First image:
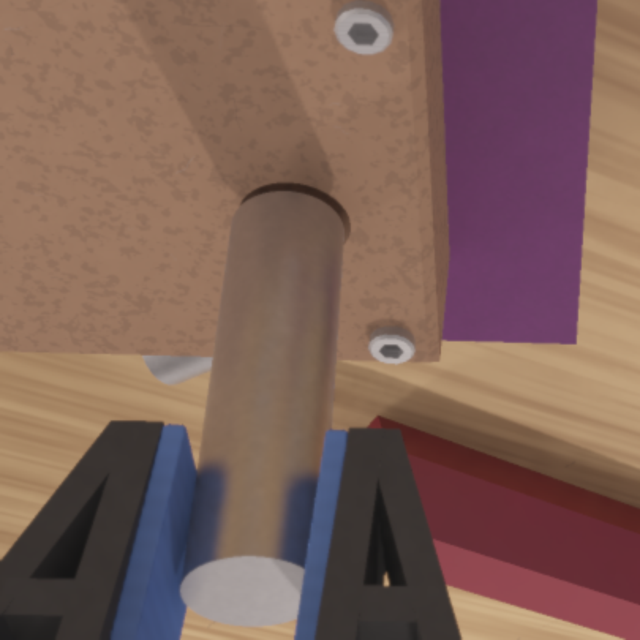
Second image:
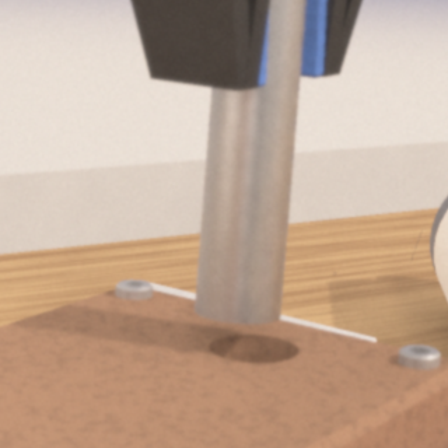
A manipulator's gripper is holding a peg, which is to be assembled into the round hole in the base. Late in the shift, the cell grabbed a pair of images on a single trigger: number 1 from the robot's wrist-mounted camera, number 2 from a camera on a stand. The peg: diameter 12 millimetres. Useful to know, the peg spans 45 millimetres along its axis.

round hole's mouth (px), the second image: (254, 348)
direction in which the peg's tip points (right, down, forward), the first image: [-0.11, -0.74, 0.67]
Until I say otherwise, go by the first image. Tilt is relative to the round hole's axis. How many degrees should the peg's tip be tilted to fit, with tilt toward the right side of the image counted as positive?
4°
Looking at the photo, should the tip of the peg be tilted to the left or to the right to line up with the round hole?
To the right.
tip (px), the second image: (237, 313)
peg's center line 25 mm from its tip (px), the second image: (251, 134)
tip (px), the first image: (288, 230)
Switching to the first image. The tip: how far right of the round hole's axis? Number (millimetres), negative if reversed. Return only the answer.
0
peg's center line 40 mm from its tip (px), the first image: (256, 547)
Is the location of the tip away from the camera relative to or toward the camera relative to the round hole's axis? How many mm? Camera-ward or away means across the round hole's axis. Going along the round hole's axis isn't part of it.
toward, 3 mm
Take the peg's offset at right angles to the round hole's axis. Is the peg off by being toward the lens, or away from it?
Toward the lens, 3 mm.
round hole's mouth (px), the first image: (294, 222)
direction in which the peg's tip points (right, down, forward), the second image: [-0.08, 0.99, 0.09]
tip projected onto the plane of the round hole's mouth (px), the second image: (236, 343)
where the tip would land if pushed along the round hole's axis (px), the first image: (293, 202)
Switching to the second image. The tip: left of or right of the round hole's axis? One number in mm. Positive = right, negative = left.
-2
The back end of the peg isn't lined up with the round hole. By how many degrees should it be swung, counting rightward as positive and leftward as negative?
-2°
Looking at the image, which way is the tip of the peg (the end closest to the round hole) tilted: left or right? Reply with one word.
left
